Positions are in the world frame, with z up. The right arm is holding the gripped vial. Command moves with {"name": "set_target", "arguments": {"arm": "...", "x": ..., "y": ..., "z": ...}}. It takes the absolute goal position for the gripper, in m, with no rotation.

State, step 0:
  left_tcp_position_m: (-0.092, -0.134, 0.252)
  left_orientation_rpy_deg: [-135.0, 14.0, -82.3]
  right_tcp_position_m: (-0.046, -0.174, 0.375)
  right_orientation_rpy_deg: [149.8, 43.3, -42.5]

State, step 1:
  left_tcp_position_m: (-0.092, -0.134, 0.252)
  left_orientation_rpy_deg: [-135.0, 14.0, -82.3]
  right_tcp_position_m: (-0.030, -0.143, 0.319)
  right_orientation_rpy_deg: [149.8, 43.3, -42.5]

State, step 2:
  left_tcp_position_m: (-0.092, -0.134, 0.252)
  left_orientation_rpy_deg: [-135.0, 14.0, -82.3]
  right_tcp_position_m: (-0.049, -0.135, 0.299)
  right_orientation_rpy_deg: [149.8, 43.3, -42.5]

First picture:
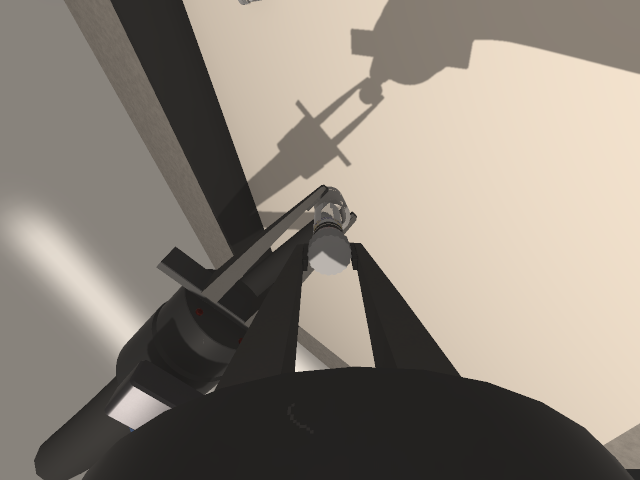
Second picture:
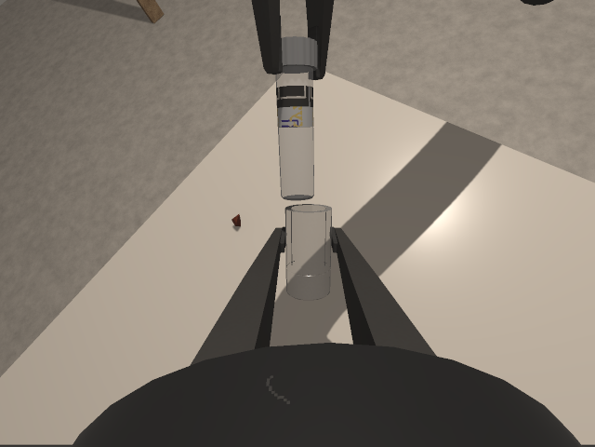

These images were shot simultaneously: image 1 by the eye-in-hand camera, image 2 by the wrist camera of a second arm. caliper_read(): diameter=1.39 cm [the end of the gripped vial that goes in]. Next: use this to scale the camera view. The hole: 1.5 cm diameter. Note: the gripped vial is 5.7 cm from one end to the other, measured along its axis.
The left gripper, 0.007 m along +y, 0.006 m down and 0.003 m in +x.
{"name": "set_target", "arguments": {"arm": "left", "x": -0.089, "y": -0.127, "z": 0.246}}

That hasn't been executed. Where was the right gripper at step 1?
(-0.030, -0.143, 0.319)

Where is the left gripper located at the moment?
(-0.092, -0.134, 0.252)
